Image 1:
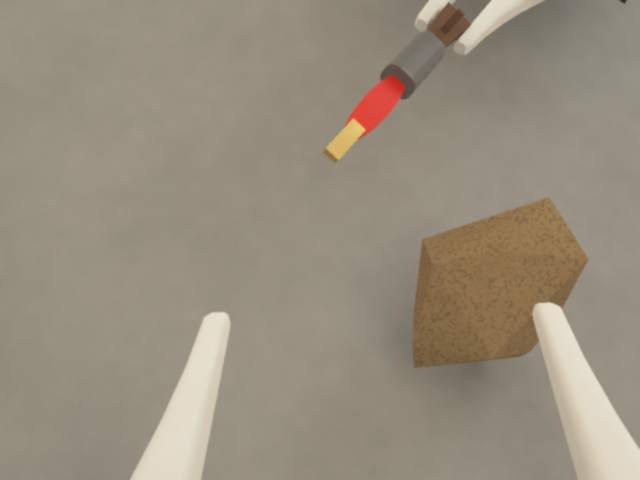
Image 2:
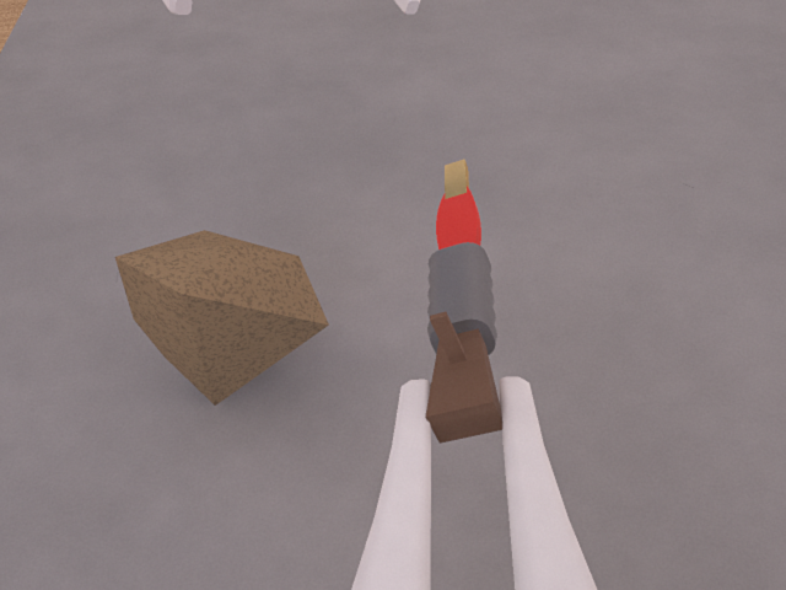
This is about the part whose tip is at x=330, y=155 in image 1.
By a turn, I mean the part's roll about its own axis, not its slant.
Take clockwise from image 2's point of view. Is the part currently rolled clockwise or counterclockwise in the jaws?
counterclockwise

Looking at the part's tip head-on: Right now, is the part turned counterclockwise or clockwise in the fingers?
clockwise
